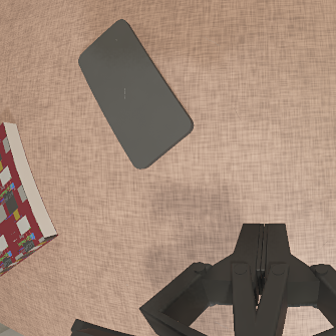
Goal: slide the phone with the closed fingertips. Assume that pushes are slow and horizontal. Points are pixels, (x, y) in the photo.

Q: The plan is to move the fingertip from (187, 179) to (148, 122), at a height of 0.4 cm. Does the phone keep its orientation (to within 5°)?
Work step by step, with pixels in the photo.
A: In the photo, it goes mostly up.
The center of mass is at (128, 89).
The push's line passes through the center of mass.
Pushing up, through the center of mass, slides it with almost no turn.
Answer: Yes
